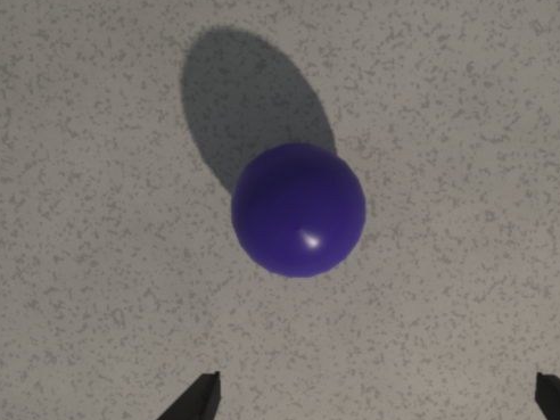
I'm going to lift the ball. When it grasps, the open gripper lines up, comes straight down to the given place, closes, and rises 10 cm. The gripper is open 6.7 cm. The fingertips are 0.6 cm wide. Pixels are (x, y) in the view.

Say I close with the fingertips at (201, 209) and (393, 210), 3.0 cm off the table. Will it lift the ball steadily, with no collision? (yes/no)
yes
